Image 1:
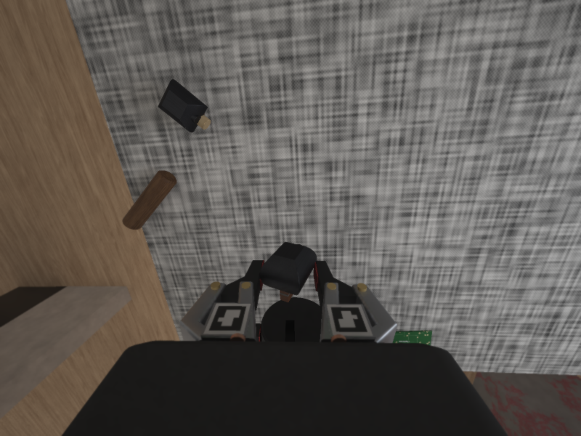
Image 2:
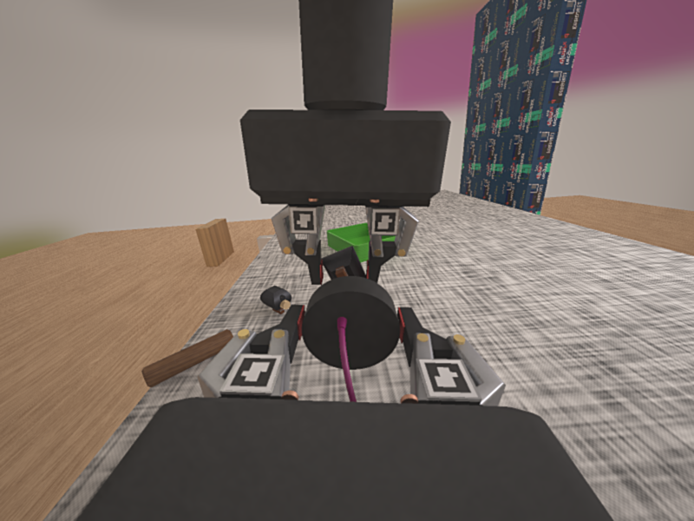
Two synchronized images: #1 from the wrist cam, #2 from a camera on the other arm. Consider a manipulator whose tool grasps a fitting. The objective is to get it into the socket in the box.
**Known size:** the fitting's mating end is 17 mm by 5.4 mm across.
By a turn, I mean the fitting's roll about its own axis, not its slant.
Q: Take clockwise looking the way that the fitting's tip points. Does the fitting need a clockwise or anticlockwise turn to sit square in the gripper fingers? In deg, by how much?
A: 24° anticlockwise
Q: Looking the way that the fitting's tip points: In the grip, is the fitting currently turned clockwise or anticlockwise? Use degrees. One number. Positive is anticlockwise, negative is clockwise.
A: -24
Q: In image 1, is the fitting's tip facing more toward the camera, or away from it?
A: Away
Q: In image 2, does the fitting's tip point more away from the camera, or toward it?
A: Toward
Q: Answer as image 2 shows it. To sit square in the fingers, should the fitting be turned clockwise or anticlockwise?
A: Clockwise
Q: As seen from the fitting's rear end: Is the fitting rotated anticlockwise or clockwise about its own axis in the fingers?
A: Clockwise
